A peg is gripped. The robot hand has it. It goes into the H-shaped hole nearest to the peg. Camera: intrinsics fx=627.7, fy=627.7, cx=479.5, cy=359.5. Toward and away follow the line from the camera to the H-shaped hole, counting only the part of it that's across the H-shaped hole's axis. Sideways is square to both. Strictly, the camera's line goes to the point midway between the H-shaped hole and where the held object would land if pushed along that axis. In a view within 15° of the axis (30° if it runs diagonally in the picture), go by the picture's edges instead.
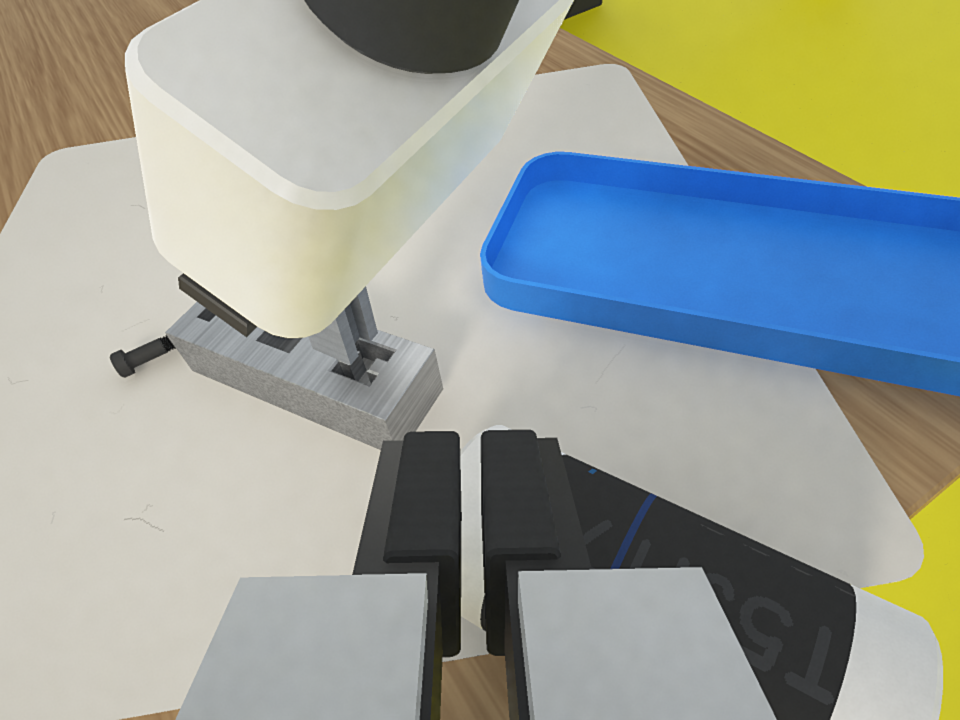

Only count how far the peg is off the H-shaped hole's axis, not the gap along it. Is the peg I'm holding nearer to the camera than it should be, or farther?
It's farther than it should be.
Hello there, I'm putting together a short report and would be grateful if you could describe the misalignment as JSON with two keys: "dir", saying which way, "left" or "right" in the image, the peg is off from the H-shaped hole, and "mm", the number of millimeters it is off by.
{"dir": "left", "mm": 3}
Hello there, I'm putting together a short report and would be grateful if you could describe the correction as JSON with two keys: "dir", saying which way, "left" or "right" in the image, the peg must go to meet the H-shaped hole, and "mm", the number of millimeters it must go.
{"dir": "right", "mm": 3}
